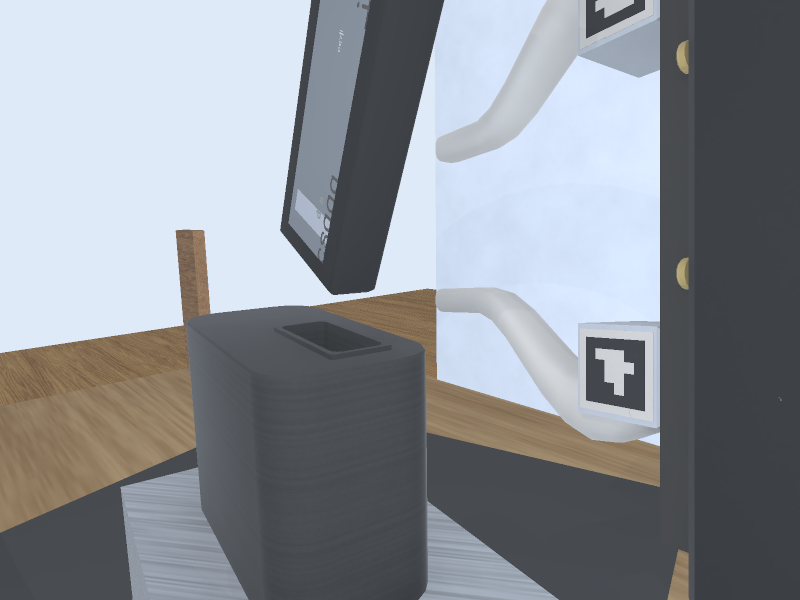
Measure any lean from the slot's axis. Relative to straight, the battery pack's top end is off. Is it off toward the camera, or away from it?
toward

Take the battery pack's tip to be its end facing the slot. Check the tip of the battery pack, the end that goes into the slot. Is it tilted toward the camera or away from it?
Away from it

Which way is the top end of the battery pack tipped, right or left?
It's tipped right.
